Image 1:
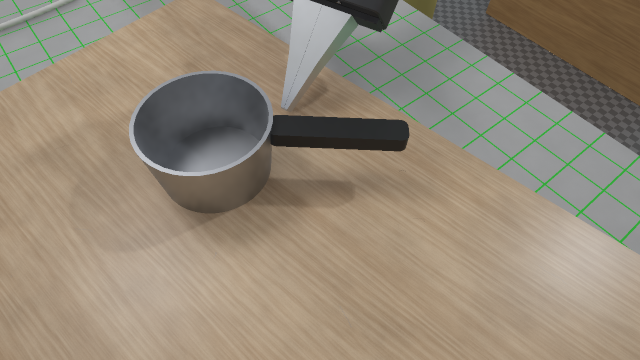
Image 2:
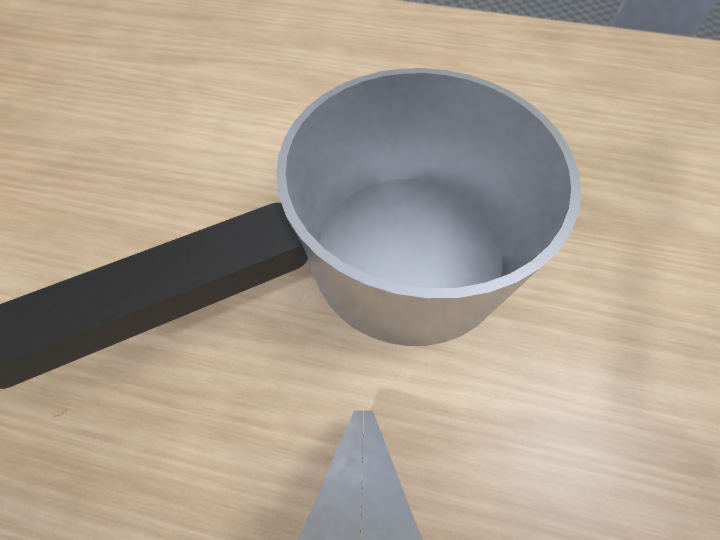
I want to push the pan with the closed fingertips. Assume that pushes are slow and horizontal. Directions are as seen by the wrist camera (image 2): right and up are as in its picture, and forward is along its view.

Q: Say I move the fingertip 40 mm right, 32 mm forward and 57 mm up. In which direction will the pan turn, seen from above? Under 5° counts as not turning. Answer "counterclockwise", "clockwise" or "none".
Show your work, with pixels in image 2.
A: The push goes from [363, 421] to [446, 276].
In image 2, it goes mostly up.
The center of mass is at [400, 228]. Projected to the push's height, it's at [397, 247].
The push's line passes right of the center of mass.
Pushing up, right of the center of mass, turns it counterclockwise.
Answer: counterclockwise
